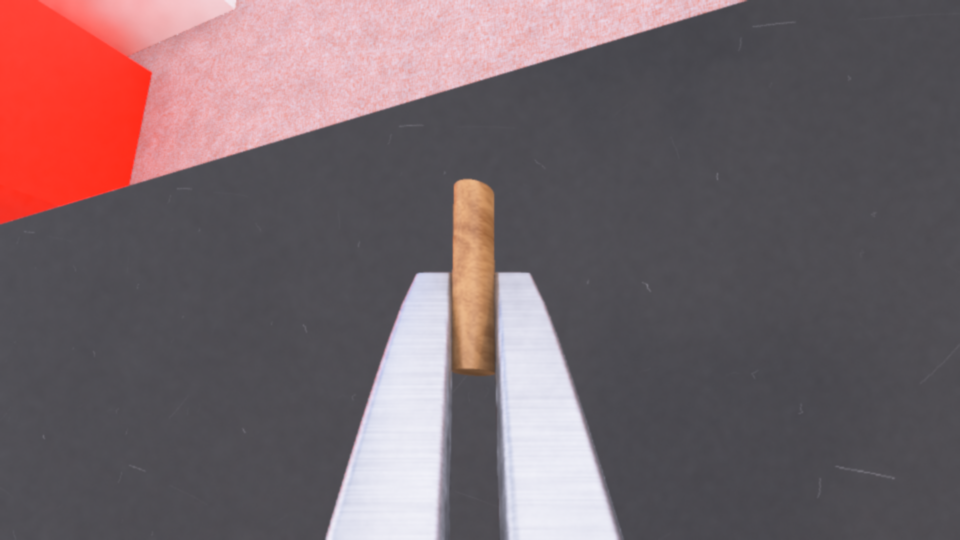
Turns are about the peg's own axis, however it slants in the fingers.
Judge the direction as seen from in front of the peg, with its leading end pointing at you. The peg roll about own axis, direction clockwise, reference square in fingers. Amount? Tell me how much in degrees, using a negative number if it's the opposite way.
25

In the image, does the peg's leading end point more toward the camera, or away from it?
away
